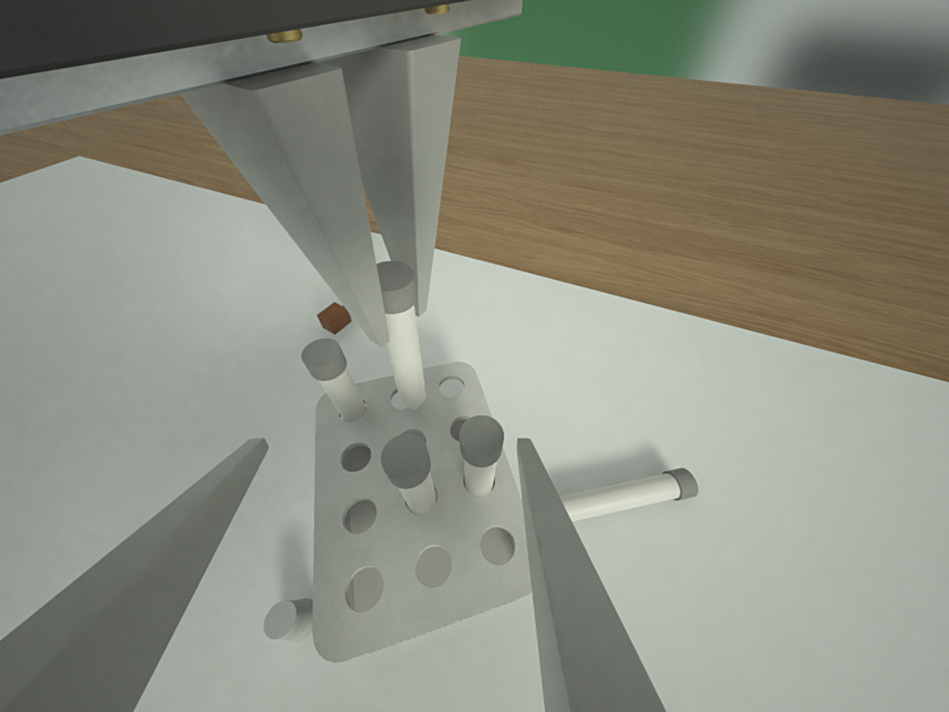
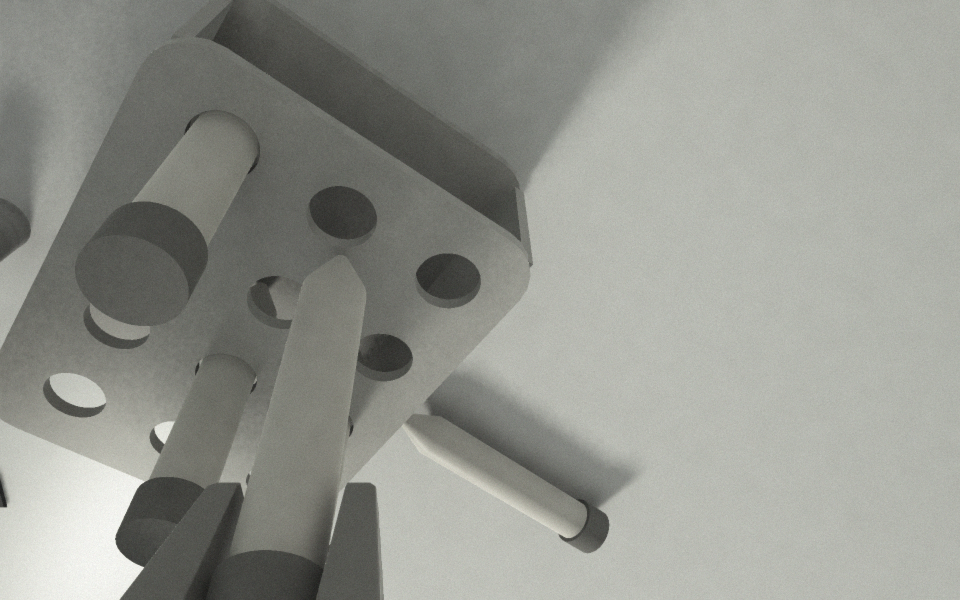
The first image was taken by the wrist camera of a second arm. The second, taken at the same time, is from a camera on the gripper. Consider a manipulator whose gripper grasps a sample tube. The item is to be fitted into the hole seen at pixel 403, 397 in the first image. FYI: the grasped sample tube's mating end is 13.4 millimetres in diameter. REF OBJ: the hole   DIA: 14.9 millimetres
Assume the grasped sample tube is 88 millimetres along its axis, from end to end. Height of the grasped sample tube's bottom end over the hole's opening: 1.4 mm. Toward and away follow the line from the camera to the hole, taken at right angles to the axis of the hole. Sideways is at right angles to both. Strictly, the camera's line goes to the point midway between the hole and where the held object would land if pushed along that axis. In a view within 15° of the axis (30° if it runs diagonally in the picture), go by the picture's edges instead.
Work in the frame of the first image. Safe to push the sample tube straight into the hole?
No. Move the sample tube 4 mm left and 9 mm away from the camera. Then guide it straight in.
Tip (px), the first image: x=415, y=407
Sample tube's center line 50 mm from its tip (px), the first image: x=403, y=348
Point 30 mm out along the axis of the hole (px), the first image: x=393, y=365
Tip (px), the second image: x=340, y=261
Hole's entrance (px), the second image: x=341, y=217
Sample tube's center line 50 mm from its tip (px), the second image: x=305, y=430
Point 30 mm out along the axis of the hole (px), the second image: x=318, y=298
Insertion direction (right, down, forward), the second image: [-0.01, -0.57, 0.82]
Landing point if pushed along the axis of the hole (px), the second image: x=341, y=257
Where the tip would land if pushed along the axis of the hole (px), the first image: x=415, y=408
